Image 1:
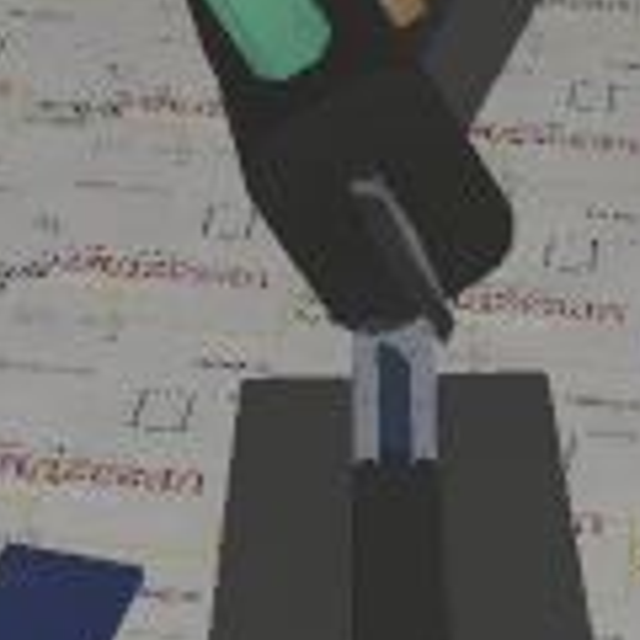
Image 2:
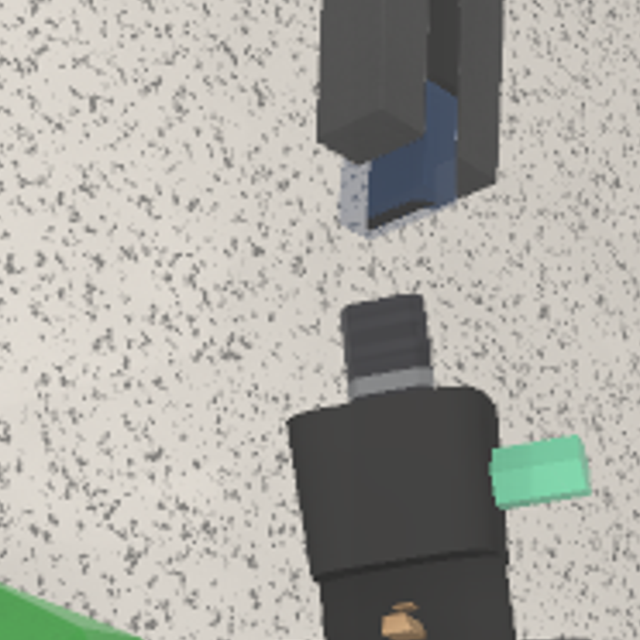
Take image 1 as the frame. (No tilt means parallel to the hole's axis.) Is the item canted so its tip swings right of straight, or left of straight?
Right

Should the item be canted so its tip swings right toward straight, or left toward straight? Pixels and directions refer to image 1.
Left

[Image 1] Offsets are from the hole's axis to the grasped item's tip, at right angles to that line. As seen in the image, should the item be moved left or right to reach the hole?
Left
